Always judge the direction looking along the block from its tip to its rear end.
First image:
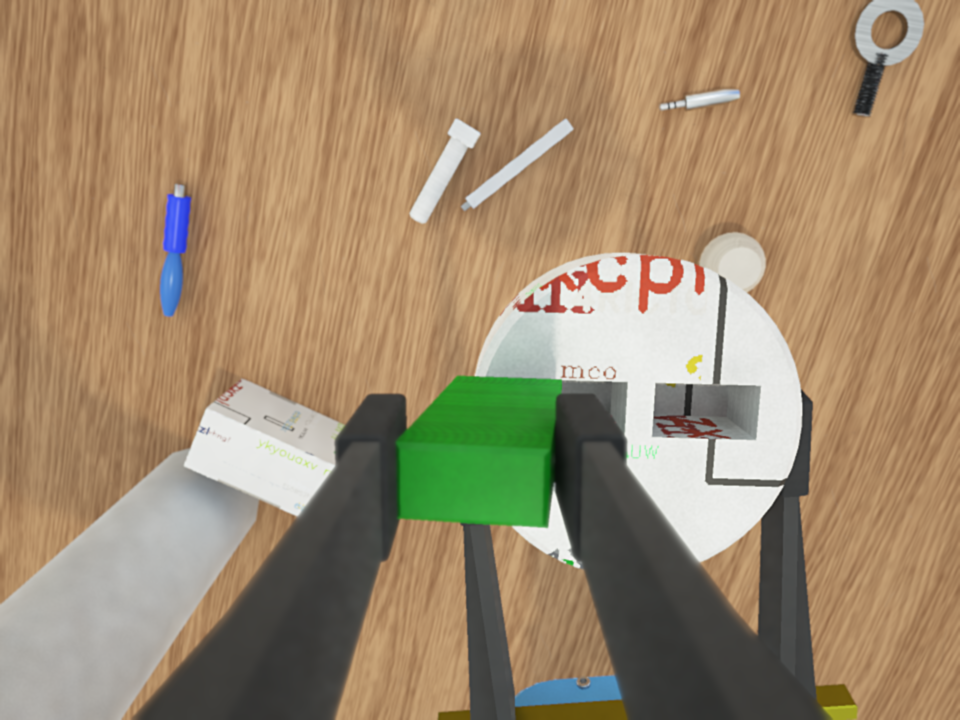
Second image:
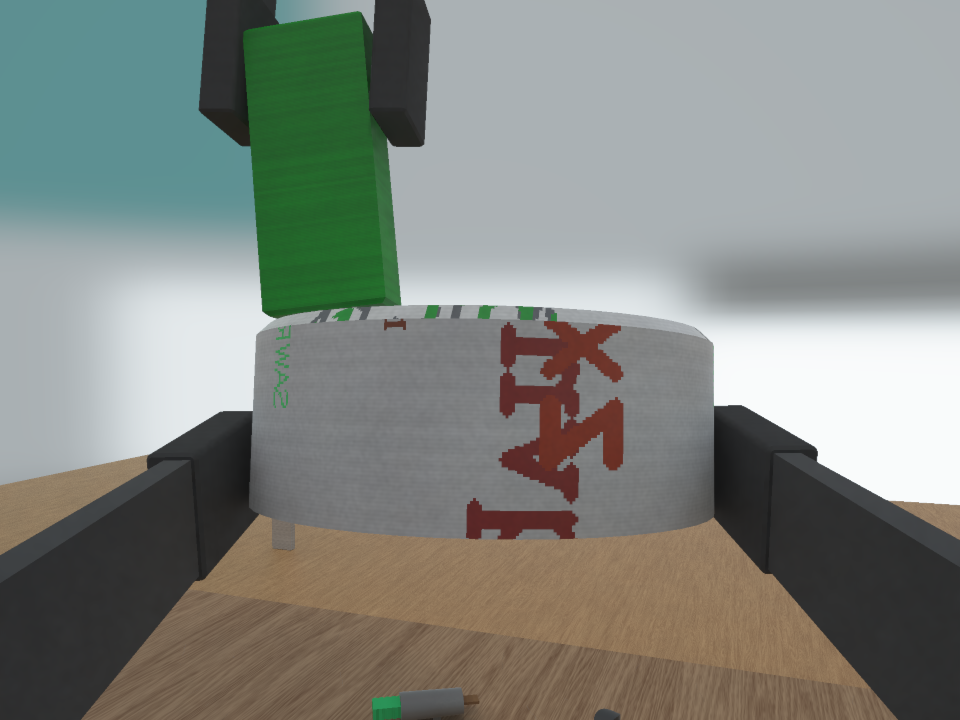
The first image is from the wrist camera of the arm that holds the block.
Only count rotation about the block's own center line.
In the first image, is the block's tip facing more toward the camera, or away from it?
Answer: away
